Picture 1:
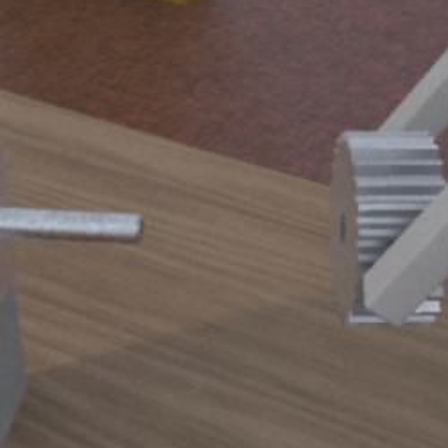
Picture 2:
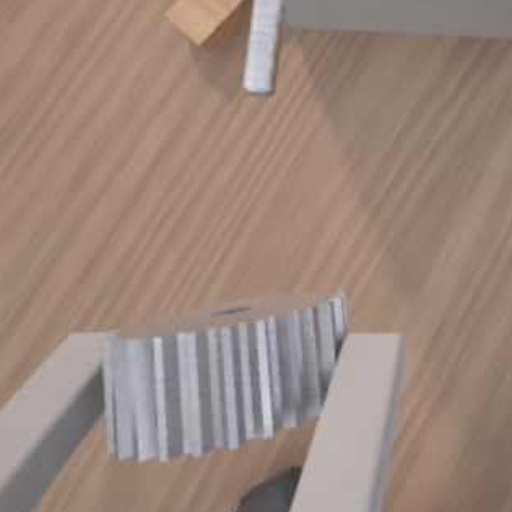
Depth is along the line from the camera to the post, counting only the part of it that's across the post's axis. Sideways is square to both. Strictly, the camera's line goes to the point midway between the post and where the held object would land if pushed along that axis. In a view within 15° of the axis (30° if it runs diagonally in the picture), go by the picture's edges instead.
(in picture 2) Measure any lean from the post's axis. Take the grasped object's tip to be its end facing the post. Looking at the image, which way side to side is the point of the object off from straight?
Left
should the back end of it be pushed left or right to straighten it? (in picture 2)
left
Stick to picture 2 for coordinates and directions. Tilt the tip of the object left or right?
Right
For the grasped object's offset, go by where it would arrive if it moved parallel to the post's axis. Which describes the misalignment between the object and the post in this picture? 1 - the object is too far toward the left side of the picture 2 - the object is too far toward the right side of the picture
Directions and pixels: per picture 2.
2
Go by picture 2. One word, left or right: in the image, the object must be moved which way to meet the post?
left
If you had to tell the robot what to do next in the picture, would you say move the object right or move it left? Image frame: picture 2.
I'd say move it left.
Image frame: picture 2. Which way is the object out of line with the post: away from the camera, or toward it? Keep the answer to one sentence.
It is out of line toward the camera.
